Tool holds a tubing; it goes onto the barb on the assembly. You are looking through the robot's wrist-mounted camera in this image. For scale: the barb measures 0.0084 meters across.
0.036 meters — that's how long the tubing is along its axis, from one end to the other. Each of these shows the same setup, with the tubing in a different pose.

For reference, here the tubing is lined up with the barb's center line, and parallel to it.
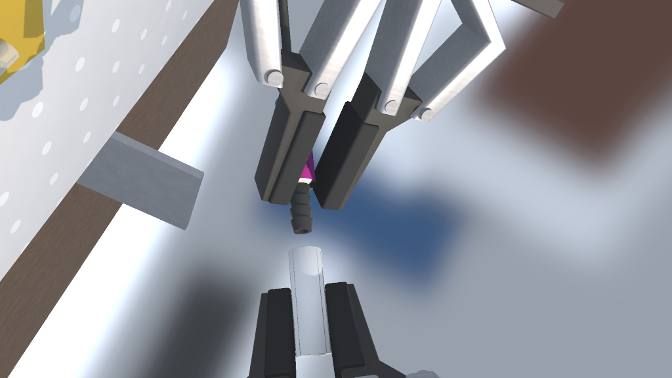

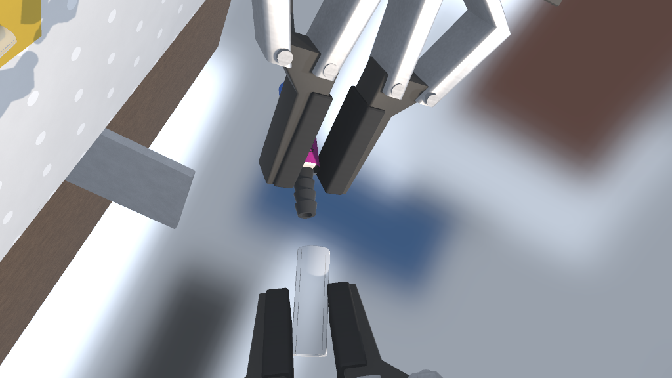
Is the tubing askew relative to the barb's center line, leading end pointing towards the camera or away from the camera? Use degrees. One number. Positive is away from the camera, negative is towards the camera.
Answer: +1
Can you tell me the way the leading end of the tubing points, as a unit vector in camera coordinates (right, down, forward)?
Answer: [0.03, -0.91, 0.42]

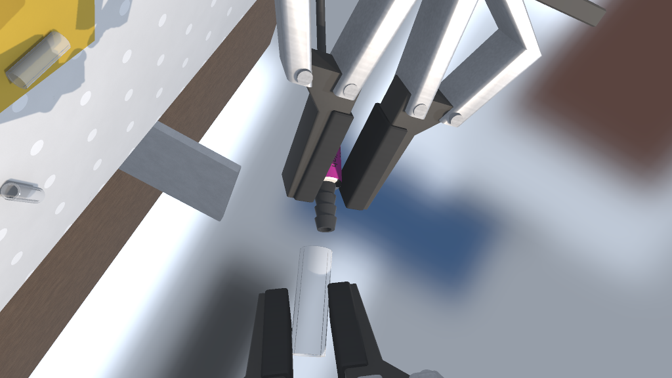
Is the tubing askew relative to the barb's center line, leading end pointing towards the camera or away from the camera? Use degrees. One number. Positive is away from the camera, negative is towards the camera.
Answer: 0
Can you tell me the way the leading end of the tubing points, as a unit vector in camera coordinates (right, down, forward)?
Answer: [0.06, -0.91, 0.41]

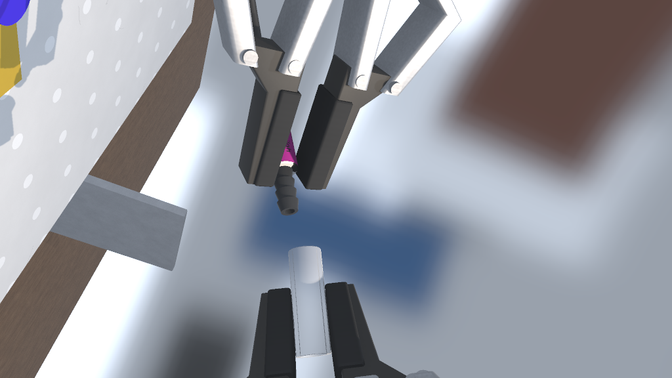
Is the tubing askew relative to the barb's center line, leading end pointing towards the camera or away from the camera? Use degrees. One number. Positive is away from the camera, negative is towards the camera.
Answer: -4
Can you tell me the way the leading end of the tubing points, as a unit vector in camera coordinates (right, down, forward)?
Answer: [-0.11, -0.91, 0.40]

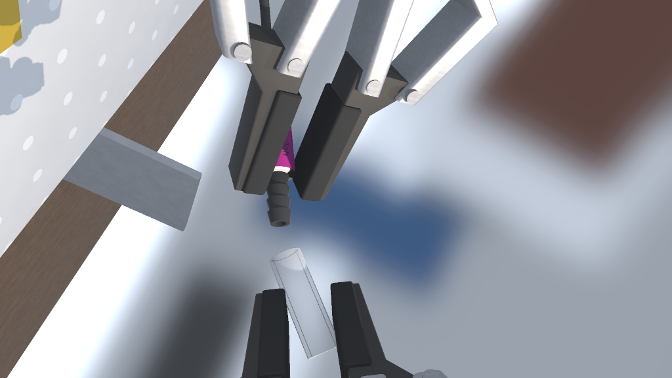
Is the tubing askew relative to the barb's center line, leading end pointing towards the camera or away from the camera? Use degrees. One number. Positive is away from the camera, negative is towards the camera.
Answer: -1
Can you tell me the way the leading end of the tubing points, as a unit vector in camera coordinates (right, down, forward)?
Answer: [-0.41, -0.85, 0.33]

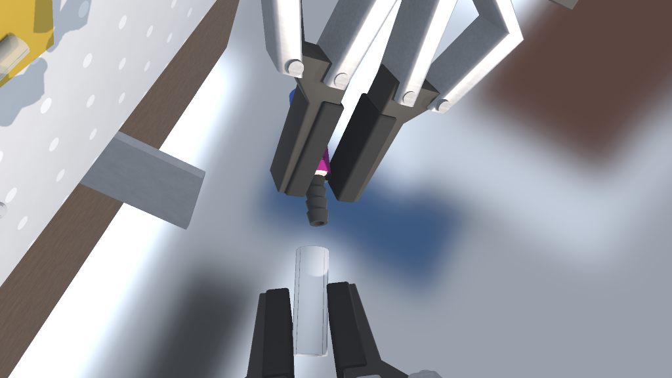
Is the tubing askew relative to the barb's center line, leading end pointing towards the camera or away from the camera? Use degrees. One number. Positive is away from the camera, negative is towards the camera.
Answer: 0
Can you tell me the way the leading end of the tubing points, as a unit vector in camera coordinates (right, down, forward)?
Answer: [0.01, -0.91, 0.41]

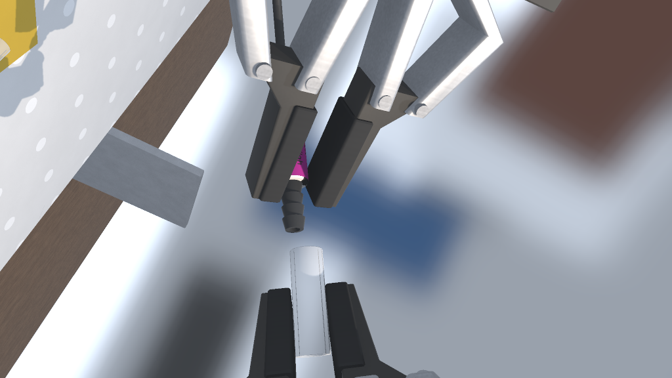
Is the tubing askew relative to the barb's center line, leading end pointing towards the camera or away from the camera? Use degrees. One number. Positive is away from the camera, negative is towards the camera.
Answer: -1
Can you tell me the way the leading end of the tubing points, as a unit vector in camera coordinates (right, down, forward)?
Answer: [-0.09, -0.92, 0.39]

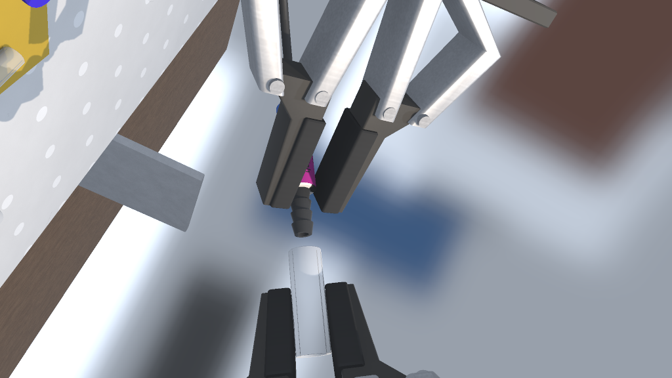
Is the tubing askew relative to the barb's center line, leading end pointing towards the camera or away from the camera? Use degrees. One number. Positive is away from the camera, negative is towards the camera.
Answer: 0
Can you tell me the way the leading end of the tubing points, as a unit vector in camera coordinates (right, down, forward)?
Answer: [-0.11, -0.91, 0.41]
